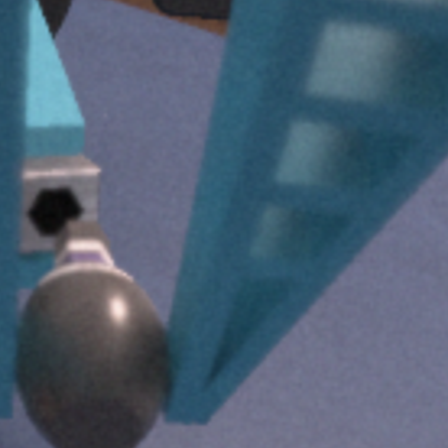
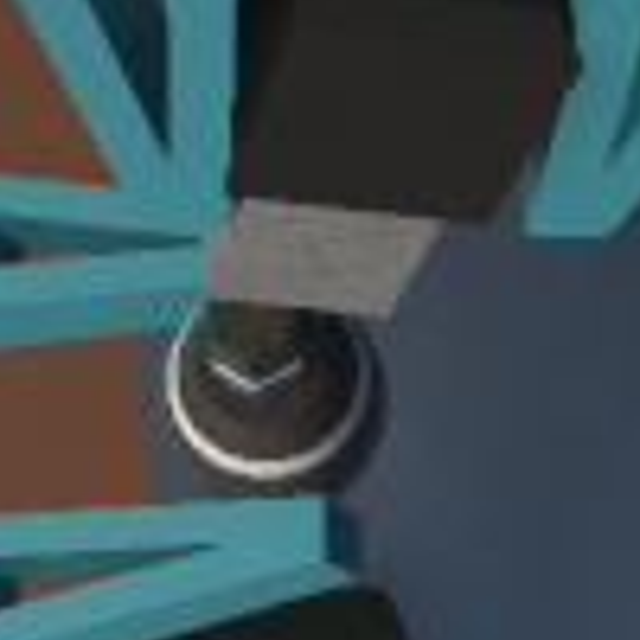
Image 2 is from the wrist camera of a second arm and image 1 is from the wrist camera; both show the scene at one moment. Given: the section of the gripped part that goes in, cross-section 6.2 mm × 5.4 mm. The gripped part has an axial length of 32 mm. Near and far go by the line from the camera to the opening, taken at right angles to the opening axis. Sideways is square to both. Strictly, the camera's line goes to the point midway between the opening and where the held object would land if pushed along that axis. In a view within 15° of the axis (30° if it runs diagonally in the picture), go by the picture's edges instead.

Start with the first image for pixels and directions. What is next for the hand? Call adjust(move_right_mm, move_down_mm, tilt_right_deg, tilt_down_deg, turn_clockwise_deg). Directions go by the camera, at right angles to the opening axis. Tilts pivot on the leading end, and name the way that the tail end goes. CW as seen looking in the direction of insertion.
adjust(0.0, 0.0, 12, -17, 2)
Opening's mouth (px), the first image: (55, 212)
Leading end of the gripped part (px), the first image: (81, 237)
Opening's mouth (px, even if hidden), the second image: (292, 222)
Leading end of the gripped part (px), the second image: (249, 315)
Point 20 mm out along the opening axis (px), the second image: (218, 382)
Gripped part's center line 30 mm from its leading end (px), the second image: (284, 427)
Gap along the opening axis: 11.1 mm
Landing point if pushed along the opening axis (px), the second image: (292, 221)
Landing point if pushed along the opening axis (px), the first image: (55, 212)

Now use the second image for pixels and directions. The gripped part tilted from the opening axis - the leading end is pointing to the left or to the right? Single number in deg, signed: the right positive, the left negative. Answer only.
-11

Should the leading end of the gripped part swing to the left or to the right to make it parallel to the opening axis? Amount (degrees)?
Right, 11°
